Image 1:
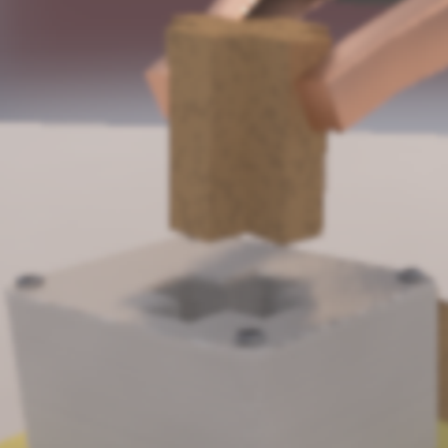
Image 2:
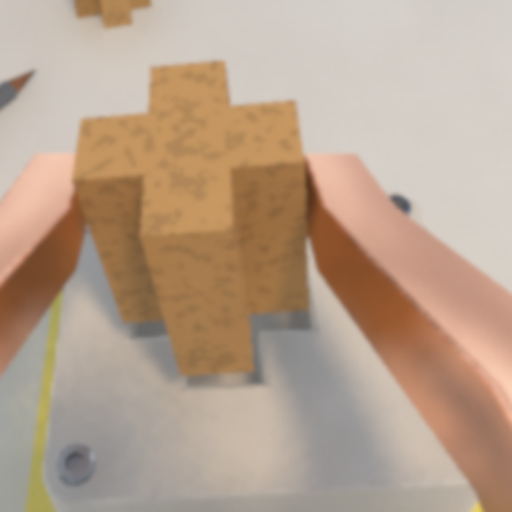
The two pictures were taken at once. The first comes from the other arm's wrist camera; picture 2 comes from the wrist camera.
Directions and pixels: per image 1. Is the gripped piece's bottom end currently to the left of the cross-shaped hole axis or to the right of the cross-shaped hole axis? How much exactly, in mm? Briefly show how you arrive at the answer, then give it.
Bottom at [246, 223], cross-shaped hole at [226, 293]
Gap along the axis ≈ 13.6 mm
Pushed straight in, it lands at [251, 287]
Its miss has a component of 25.2 px right
Scale that way ≈ 4.85 px/mm
Offset = 25.2 / 4.85 = 5.2 mm
Answer: 5.2 mm right
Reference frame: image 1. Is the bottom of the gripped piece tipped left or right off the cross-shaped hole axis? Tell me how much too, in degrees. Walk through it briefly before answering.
Bottom at [246, 223]
30 mm back along its center line: [249, 73]
If it were straight, that would be at [236, 71]
The difference has a component of 13.1 px right
At about 5.16 px/mm, that's 13.1 / 5.16 = 2.5 mm
Its back end leans asin(2.5 / 30) = 5° that way, so its bottom points left
Answer: 5° left
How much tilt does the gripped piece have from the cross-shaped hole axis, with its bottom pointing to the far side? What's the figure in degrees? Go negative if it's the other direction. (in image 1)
3
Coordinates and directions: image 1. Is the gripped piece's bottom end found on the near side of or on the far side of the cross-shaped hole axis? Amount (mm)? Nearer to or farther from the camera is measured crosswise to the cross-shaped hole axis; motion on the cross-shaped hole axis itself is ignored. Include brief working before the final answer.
Image 1: bottom at [246, 223], cross-shaped hole at [226, 293]
Image 2: bottom at [214, 286], cross-shaped hole at [219, 298]
Let g be the gap along the axis, d the offset away from image 1's camera, and s the offset to the right in image 1
s ≈ 5.2 mm
In image 1 it looks 14.1 mm out along the axis: 0.96 g + 0.29 d = 14.1
In image 2 it looks -0.8 mm across the axis (right is positive): 0.74 d - 0.67 s = -0.8
Solving: g = 13.6 mm, d = 3.6 mm
Answer: 3.6 mm to the far side
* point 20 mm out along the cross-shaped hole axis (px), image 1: [218, 197]
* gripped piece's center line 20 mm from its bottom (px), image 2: [202, 217]
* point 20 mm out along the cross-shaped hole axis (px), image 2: [219, 234]
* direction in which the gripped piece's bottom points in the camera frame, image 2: [0.11, 0.73, 0.68]
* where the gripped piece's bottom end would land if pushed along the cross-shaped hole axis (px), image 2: [215, 327]
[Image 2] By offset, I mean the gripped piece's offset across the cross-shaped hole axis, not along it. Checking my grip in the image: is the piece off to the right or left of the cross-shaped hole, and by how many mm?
Left, 0.9 mm
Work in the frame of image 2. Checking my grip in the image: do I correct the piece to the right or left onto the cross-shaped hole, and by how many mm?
Right, 0.9 mm
